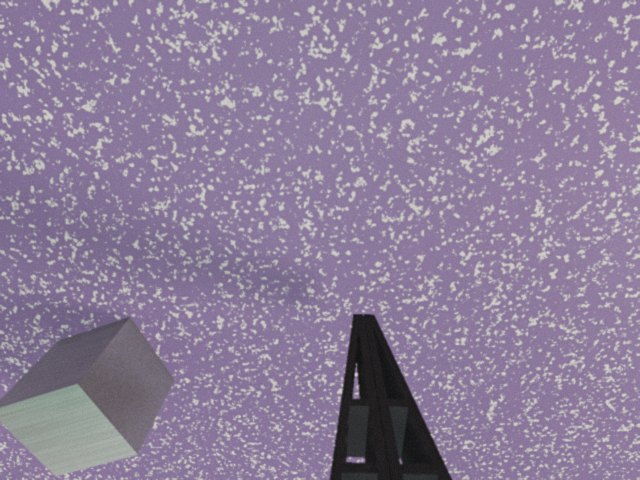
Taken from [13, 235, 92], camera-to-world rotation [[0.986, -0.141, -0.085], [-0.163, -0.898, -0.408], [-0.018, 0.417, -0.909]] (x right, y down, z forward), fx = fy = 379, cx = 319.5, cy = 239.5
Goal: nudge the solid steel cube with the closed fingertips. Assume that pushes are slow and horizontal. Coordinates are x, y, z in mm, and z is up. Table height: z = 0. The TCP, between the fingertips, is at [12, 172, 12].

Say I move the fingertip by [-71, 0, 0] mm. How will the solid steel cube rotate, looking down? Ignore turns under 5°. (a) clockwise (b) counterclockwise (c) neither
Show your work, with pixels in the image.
The push goes from [362, 330] to [106, 361].
In the image, it goes mostly left.
The center of mass is at [94, 393].
The push's line passes above the center of mass.
Pushing left, above the center of mass, turns it counterclockwise.
Answer: b

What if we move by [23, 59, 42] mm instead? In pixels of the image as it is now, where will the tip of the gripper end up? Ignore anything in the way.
[569, 80]

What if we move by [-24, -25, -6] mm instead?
[293, 392]

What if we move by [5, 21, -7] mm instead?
[369, 245]
